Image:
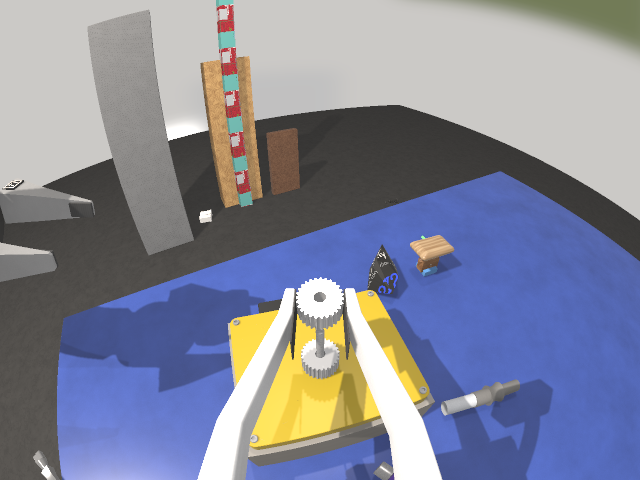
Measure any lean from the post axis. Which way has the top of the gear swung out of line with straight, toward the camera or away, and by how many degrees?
Toward the camera, 9°

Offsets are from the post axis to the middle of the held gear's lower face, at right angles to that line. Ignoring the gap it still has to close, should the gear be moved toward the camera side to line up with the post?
Yes

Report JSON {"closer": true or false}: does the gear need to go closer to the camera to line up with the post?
{"closer": true}
